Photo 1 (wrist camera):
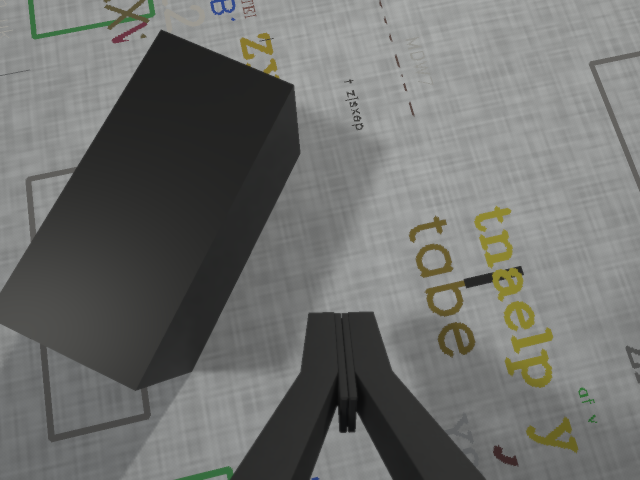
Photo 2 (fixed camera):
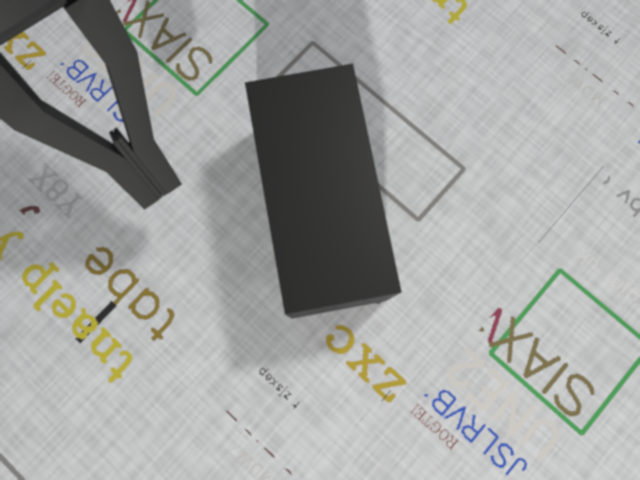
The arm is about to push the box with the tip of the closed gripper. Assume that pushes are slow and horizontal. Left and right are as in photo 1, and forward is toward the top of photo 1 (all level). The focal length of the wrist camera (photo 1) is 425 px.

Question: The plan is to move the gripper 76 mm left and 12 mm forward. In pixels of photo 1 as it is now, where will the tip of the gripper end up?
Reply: (115, 291)

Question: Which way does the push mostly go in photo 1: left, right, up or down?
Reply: left

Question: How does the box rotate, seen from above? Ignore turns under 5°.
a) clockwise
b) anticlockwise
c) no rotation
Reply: a

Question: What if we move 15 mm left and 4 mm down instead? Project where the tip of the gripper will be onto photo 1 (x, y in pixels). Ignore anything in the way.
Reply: (297, 328)

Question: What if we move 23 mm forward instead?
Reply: (340, 260)

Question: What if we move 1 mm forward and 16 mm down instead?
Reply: (339, 325)
